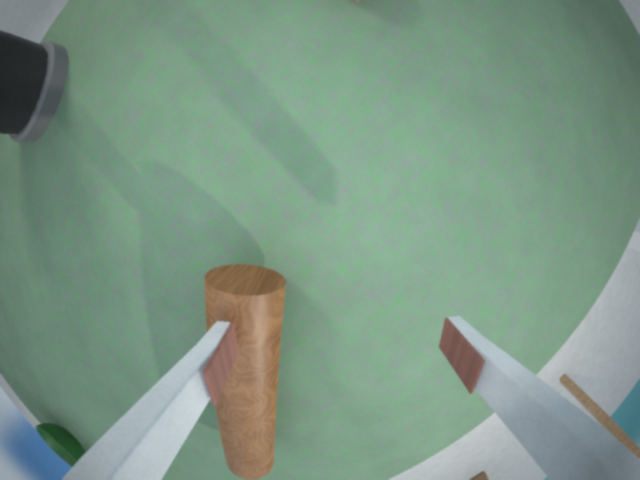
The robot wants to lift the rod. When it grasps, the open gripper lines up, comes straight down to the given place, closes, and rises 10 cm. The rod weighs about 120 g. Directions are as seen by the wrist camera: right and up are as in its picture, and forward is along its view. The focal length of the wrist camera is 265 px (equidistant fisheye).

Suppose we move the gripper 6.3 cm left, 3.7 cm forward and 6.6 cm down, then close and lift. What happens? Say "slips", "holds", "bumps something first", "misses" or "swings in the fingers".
holds
